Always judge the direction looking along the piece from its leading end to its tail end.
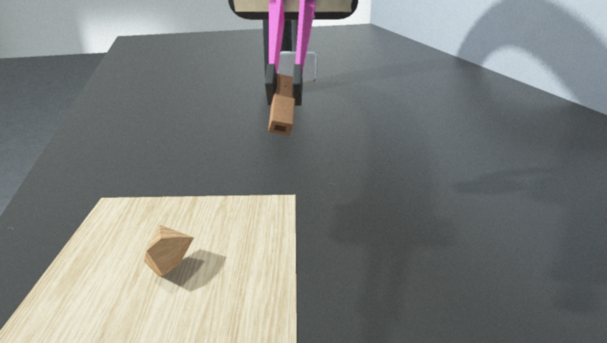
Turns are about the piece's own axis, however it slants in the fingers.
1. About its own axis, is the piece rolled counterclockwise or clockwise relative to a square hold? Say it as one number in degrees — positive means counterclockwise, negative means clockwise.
-16
